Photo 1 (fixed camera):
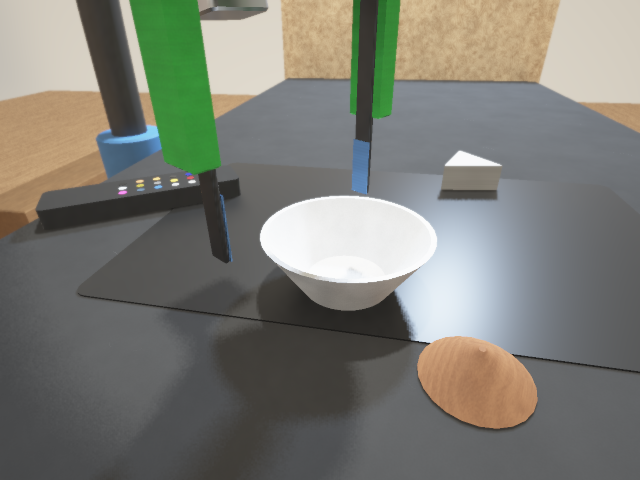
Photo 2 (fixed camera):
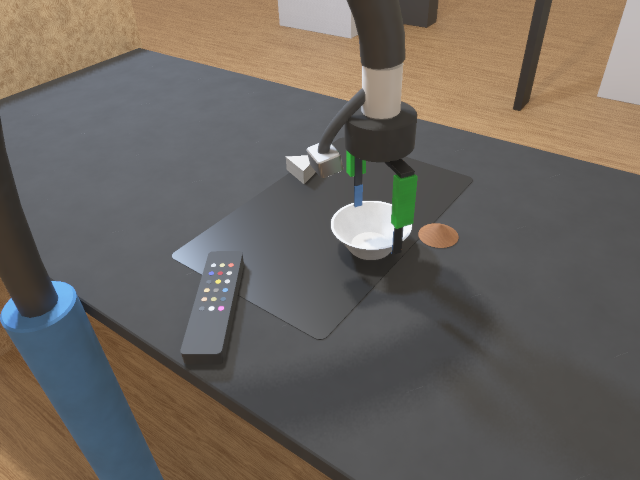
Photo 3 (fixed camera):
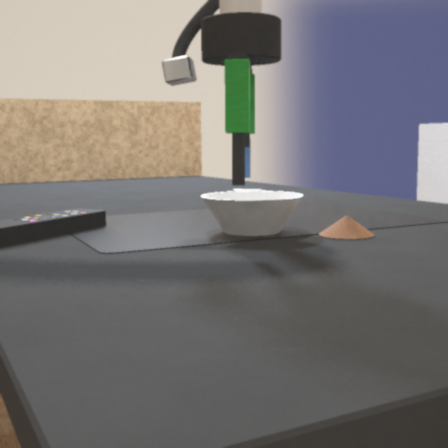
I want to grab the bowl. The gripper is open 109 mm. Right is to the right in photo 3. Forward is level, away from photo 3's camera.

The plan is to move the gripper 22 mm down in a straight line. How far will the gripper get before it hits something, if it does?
All the way
